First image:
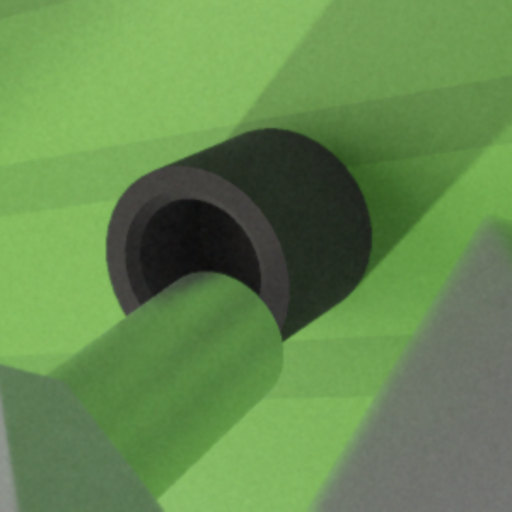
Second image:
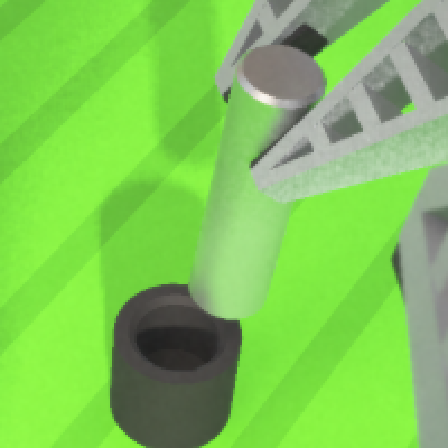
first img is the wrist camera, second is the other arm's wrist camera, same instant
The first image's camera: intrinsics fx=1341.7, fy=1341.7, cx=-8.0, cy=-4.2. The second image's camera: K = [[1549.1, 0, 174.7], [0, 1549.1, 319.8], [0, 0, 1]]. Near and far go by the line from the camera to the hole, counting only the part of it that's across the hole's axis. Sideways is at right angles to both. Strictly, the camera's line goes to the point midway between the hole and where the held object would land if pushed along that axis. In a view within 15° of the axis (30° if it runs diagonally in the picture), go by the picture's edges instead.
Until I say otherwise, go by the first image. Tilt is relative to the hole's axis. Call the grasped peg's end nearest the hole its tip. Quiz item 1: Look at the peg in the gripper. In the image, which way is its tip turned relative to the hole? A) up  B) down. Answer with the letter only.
A

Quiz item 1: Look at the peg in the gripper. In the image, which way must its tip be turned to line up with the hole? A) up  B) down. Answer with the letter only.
B

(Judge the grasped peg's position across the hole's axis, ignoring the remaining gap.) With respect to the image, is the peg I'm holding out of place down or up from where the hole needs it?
down

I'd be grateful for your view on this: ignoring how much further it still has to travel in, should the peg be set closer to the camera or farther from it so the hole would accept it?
farther

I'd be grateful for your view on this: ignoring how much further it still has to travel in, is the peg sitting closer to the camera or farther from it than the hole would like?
closer

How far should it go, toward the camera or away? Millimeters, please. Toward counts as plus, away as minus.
-4 mm
